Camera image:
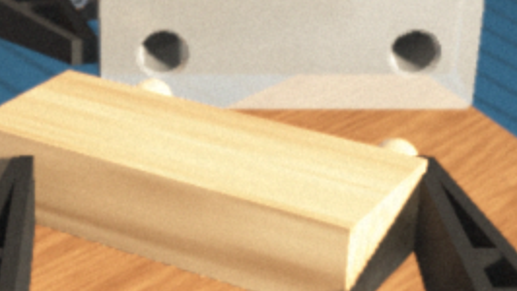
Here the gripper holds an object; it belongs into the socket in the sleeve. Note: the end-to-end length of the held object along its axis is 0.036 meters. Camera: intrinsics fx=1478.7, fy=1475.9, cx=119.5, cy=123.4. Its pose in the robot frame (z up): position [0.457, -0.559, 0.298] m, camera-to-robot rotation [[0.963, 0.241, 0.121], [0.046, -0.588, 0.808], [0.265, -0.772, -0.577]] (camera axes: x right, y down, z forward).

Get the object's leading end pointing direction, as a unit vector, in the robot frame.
[0.53, 0.85, -0.06]

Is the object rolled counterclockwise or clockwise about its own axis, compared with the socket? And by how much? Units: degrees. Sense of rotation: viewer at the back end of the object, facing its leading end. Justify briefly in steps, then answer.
Across its leading end, its midline runs from [271, 146] to [273, 107]
Matched to the socket, that would run from [271, 146] to [273, 107]
So it's rolled about 0°
Answer: 0°

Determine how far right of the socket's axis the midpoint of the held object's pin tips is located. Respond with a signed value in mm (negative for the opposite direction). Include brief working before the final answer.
Leading end at [272, 126], socket at [288, 53]
Gap along the axis ≈ 20.3 mm
Pushed straight in, it lands at [260, 71]
Its miss has a component of 30.5 px left
Scale that way ≈ 6.09 px/mm
Offset = 30.5 / 6.09 = 5.0 mm
Answer: -5.0

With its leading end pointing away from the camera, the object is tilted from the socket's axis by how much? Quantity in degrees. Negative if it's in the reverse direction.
13

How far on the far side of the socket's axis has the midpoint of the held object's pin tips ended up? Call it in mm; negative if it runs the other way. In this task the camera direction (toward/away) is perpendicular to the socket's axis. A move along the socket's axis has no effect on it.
2.1

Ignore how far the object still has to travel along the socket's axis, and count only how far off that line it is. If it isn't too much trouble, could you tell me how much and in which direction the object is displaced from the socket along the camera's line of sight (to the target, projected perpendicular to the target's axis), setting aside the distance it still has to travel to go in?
2.1 mm away from the camera

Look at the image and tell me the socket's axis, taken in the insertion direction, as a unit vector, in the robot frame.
[0.00, 0.99, -0.17]

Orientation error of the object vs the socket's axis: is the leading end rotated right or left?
Right

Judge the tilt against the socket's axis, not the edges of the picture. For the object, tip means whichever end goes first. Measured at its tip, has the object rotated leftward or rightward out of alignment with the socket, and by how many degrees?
Rightward, 30°

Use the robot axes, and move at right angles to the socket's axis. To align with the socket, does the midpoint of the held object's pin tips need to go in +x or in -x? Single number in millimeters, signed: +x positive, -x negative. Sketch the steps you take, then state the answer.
Move right ≈ 5.0 mm, along [0.87, 0.08, 0.49]
Move away from the camera ≈ -2.1 mm, along [0.50, -0.15, -0.85]
x: 5.0 × 0.87 + -2.1 × 0.5 = 3.3 mm
Answer: 3.3

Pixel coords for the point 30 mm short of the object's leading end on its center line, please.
[173, 198]

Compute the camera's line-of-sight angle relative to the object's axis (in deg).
34°

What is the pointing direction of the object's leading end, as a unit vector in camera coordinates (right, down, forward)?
[0.53, -0.33, 0.78]

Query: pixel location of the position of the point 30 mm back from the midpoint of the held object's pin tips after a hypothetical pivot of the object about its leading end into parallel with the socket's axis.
[292, 226]
